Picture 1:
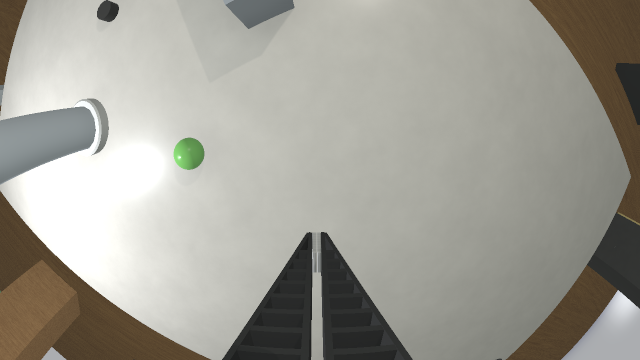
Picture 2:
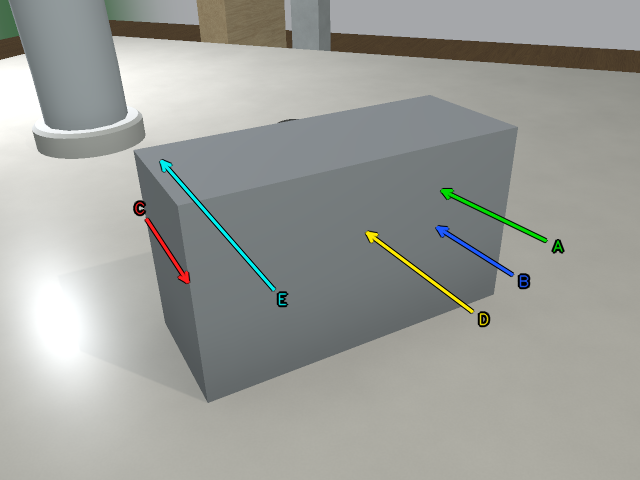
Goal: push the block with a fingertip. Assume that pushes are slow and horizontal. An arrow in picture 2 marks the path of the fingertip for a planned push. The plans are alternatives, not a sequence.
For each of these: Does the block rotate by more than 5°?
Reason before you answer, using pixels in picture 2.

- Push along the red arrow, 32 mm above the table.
Center of mass: (332, 229)
Path: (147, 219) to (187, 281)
Looking along the push, its line passes 66 mm right of the center of mass.
Pushing on the right turns it counterclockwise.
Answer: Yes

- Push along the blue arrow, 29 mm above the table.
Center of mass: (332, 229)
Path: (511, 274) to (438, 227)
Looking along the push, its line passes 60 mm right of the center of mass.
Pushing on the right turns it counterclockwise.
Answer: Yes

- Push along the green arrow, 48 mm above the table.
Center of mass: (332, 229)
Path: (545, 240) to (442, 190)
Looking along the push, its line passes 63 mm right of the center of mass.
Pushing on the right turns it counterclockwise.
Answer: Yes

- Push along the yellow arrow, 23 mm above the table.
Center of mass: (332, 229)
Path: (471, 311) to (367, 233)
Looking along the push, its line passes 33 mm right of the center of mass.
Pushing on the right turns it counterclockwise.
Answer: Yes
